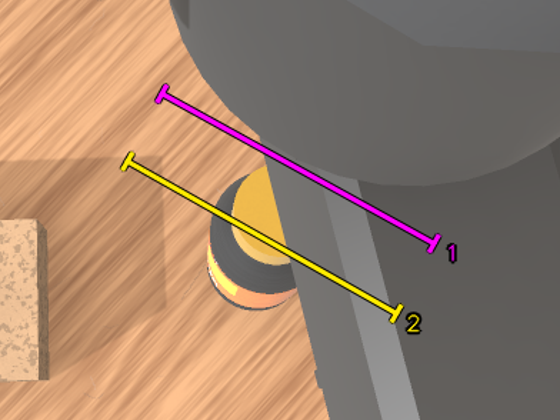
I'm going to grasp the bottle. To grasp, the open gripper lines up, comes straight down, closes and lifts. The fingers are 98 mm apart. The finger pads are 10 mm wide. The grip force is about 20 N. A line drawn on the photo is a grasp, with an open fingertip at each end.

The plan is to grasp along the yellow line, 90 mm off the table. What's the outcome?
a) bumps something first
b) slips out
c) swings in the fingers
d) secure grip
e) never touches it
d
